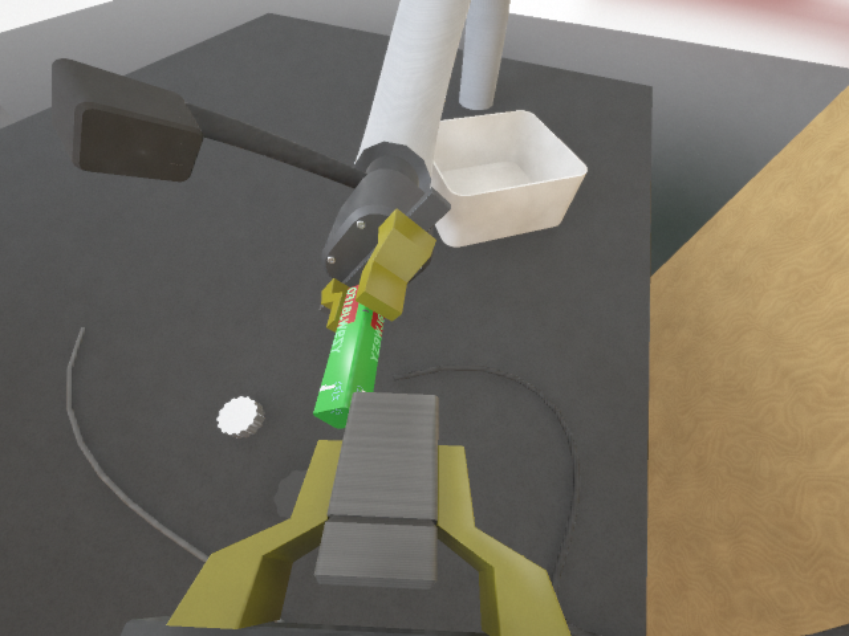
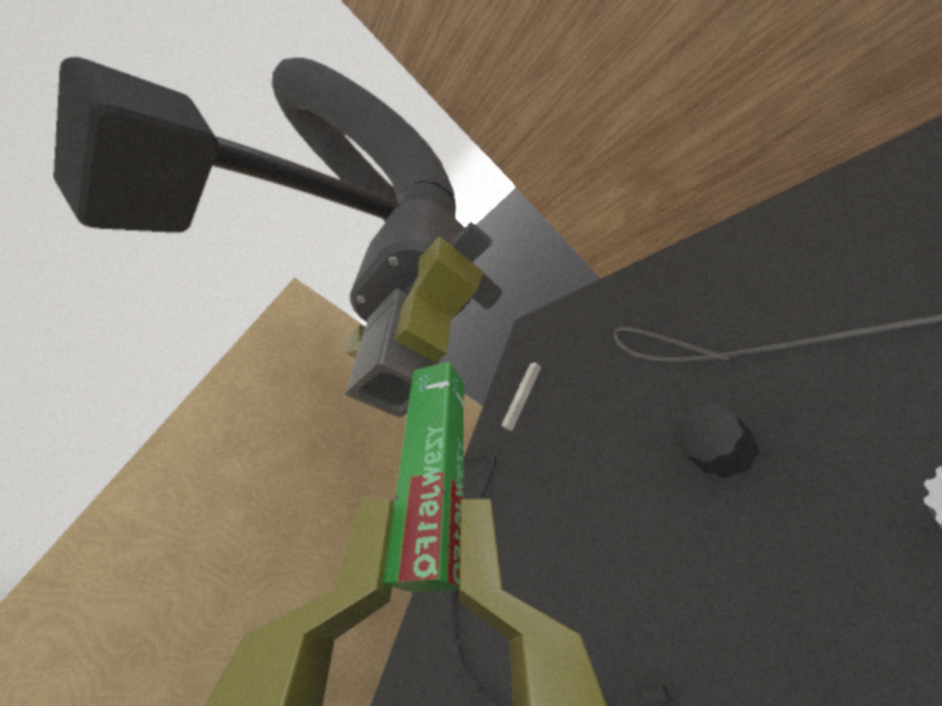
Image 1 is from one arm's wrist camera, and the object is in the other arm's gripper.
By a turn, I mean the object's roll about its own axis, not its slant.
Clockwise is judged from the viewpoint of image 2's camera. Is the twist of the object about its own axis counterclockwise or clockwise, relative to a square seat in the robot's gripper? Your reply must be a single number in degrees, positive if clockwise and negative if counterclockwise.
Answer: -22.4

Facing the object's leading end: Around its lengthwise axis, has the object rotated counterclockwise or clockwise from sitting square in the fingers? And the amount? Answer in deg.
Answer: clockwise, 22.4°

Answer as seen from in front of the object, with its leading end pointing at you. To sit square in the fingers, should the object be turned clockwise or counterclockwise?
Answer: counterclockwise

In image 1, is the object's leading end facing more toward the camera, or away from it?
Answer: toward

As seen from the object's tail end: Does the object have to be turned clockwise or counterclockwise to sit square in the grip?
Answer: clockwise
